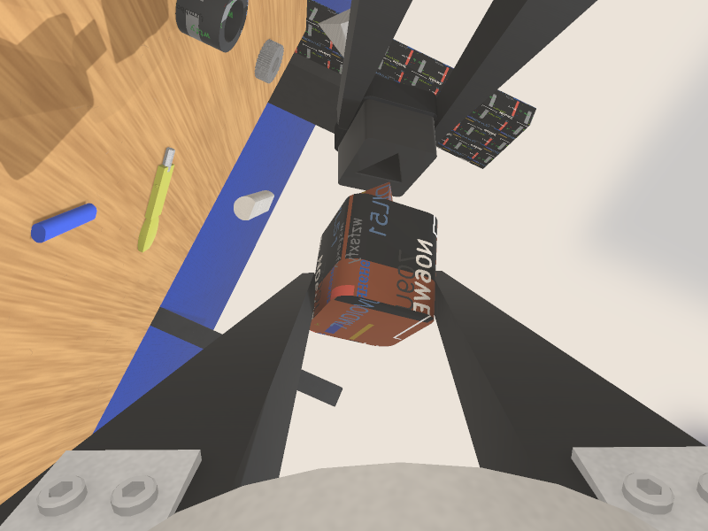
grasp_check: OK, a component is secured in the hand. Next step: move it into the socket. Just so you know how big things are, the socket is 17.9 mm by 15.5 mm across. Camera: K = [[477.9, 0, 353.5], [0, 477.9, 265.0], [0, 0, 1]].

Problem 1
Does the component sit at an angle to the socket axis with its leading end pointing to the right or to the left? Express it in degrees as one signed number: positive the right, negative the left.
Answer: +6

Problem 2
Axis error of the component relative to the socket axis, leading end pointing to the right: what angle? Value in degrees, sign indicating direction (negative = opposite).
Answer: +6

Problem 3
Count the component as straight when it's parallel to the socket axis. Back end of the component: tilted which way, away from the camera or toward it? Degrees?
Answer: Toward the camera, 4°

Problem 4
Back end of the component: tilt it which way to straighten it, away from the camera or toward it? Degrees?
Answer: Away from the camera, 4°

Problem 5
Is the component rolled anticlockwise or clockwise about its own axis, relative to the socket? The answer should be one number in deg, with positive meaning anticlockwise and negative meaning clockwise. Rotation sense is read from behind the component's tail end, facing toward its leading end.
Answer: +1

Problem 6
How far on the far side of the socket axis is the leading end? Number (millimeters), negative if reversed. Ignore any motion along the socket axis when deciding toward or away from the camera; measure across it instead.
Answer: -1.0
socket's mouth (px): (385, 170)
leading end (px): (379, 194)
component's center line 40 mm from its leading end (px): (368, 301)
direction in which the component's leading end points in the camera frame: [0.11, -0.89, 0.45]
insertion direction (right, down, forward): [0.00, -0.92, 0.40]
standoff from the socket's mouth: 10.3 mm
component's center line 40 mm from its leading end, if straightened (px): (383, 304)
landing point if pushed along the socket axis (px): (379, 168)
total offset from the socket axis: 2.4 mm
